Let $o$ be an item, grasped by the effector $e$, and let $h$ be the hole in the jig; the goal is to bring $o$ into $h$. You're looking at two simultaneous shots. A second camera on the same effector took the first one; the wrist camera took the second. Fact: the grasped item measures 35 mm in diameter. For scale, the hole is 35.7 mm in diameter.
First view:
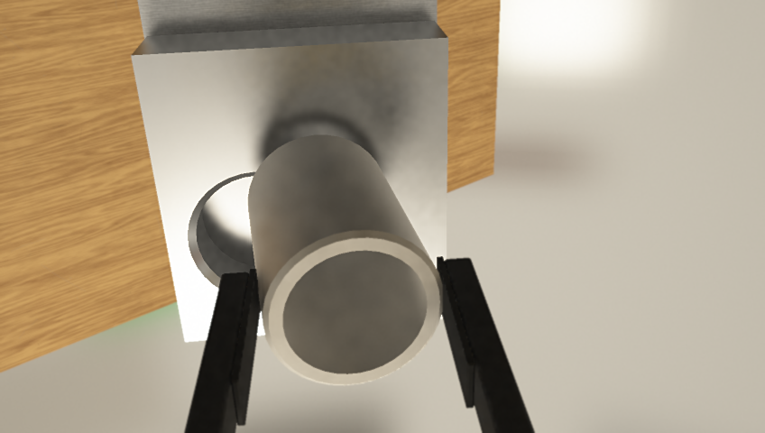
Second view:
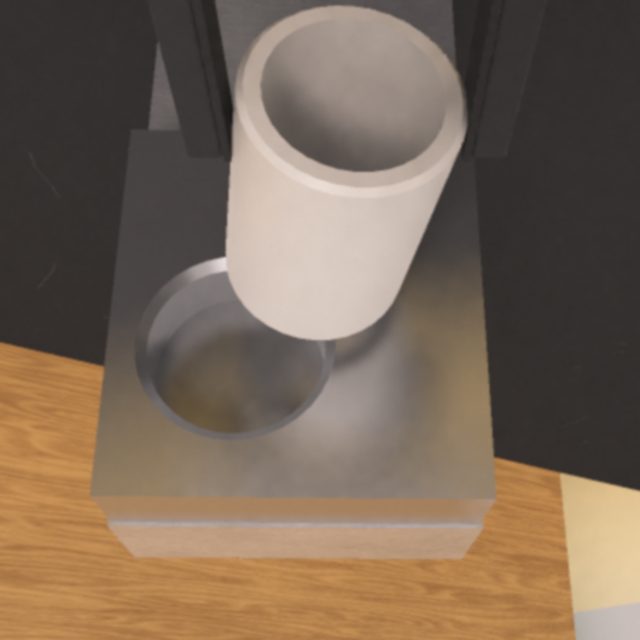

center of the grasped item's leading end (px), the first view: (318, 200)
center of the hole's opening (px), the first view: (263, 239)
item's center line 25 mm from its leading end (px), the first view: (334, 248)
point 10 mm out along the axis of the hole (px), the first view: (261, 258)
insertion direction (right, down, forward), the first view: [-0.10, -0.45, 0.89]
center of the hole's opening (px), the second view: (235, 344)
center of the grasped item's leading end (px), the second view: (315, 258)
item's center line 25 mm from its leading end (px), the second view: (331, 188)
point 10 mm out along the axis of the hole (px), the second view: (231, 322)
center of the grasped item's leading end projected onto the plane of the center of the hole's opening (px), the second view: (315, 280)
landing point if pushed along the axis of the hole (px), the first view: (317, 185)

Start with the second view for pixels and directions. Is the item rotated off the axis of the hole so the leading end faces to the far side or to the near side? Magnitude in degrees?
1° to the far side

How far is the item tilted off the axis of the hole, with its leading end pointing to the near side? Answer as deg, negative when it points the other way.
-1

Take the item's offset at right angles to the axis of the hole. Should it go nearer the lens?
Yes

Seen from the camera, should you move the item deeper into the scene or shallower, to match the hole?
Shallower

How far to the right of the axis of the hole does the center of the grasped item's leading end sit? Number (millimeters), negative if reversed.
+17

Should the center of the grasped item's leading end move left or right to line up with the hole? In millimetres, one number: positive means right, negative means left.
-17
